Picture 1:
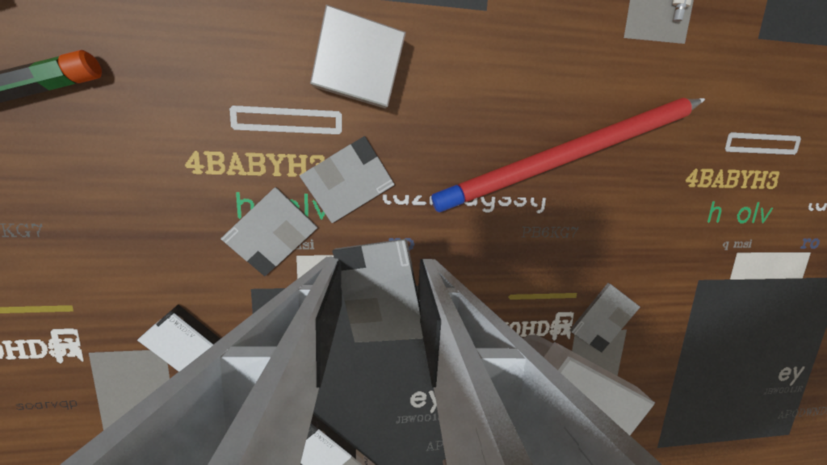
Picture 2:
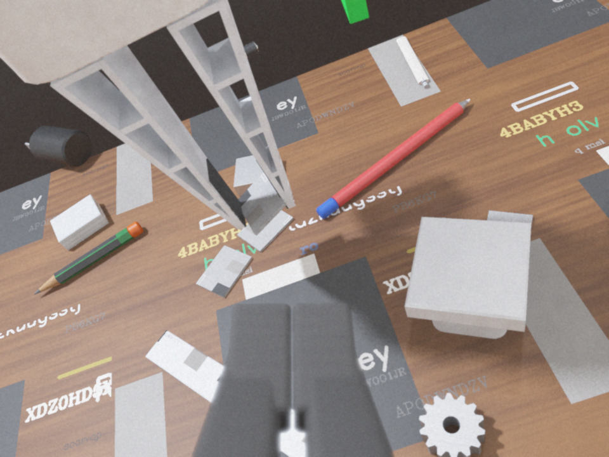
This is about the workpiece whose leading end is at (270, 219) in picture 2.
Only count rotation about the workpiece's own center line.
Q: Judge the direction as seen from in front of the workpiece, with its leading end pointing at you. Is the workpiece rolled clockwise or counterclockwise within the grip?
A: counterclockwise
